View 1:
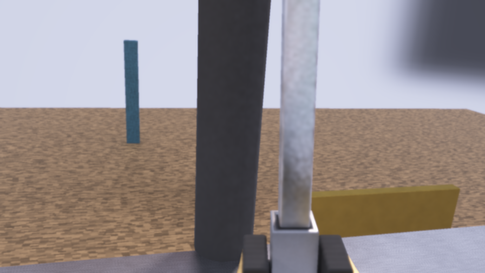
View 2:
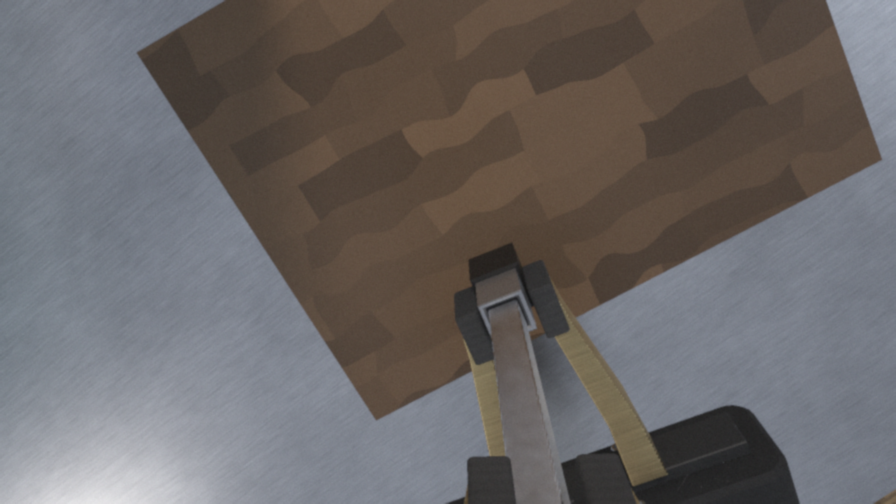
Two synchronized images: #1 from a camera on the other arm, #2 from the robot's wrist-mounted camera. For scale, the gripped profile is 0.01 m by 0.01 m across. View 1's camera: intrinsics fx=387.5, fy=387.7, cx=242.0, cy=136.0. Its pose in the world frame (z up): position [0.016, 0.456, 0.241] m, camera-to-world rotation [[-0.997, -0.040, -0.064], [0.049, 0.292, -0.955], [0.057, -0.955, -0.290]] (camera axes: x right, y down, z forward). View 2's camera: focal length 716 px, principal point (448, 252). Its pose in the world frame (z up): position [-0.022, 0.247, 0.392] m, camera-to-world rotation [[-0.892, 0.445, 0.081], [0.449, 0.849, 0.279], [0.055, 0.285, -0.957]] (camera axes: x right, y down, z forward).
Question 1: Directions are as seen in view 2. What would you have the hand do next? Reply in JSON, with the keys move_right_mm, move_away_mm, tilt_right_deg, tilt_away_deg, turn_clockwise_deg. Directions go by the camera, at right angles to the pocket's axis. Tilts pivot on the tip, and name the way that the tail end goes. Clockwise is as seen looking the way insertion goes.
{"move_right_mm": 0.0, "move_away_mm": 0.0, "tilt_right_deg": 0, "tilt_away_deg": 1, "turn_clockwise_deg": 0}
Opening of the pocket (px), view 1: (293, 220)
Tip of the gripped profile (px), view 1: (293, 219)
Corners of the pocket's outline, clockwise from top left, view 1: (276, 212), (307, 212), (312, 228), (278, 228)
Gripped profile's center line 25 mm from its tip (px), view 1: (295, 150)
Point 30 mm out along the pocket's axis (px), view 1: (296, 136)
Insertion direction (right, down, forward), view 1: [0.01, 0.96, 0.29]
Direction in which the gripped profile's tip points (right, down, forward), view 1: [0.01, 0.96, 0.28]
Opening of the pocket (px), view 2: (507, 317)
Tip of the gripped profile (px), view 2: (507, 318)
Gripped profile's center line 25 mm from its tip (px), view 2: (513, 351)
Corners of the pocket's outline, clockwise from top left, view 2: (485, 309), (517, 297), (529, 326), (498, 338)
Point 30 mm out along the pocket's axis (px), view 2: (515, 359)
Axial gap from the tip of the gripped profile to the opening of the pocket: 0.2 mm
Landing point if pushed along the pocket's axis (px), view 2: (507, 317)
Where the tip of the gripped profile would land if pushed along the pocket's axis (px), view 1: (293, 220)
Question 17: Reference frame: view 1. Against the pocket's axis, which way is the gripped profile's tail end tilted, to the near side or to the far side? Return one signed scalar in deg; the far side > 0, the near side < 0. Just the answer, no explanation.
1
